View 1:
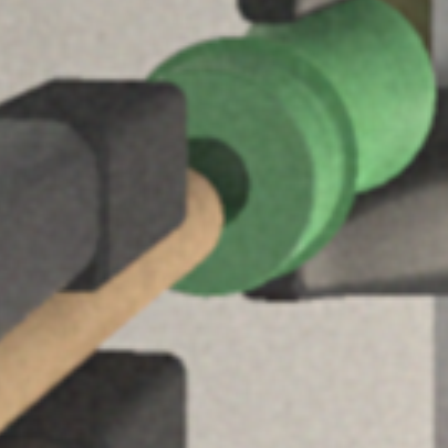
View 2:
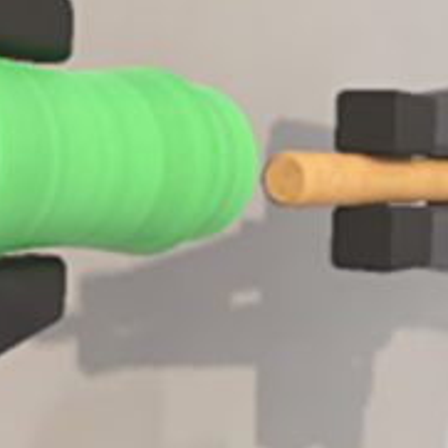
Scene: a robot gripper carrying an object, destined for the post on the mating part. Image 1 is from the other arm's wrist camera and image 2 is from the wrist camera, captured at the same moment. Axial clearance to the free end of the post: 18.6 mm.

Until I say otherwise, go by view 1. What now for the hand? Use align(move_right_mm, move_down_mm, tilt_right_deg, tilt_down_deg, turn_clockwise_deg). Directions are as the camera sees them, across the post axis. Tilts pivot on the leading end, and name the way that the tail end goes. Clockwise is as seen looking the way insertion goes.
align(3.2, -1.7, 0, 0, 0)
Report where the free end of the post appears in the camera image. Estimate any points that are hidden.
[174, 214]
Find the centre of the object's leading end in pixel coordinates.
[203, 183]
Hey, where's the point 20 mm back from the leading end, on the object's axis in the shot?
[268, 136]
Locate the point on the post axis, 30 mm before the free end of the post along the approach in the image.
[280, 135]
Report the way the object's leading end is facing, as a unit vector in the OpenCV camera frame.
[-0.16, 0.00, -0.99]
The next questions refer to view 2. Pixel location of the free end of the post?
[284, 179]
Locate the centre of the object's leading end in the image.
[185, 162]
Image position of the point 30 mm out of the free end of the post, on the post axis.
[154, 178]
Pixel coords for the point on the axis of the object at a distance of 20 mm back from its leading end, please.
[79, 159]
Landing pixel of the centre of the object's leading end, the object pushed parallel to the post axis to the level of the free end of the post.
[261, 165]
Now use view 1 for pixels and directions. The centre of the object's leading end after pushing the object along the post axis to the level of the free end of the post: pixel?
[129, 237]
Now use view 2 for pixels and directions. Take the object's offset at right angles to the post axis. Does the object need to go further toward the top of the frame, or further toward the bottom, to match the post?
Further toward the bottom
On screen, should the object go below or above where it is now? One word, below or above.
below
